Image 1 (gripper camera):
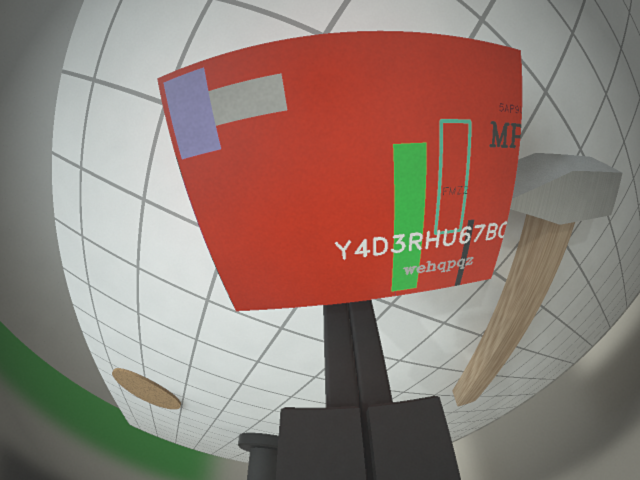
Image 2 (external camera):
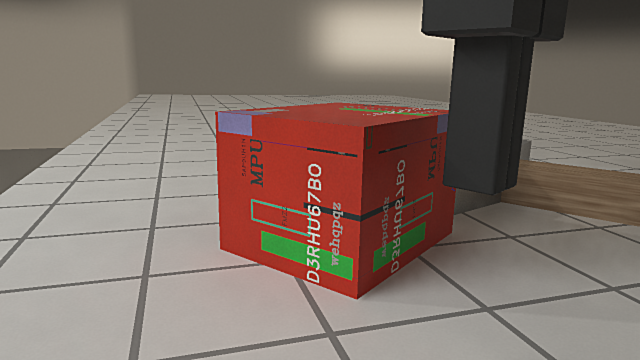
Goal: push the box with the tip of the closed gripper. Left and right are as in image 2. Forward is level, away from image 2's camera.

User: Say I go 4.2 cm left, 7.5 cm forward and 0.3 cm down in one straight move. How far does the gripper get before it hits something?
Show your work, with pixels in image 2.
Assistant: Path of the gripper's tip: (479, 185) to (337, 150)
Height above the table: 3.4 cm to 3.1 cm
After 1.6 cm, a finger hits the box at (413, 118).
Answer: About 1.6 cm
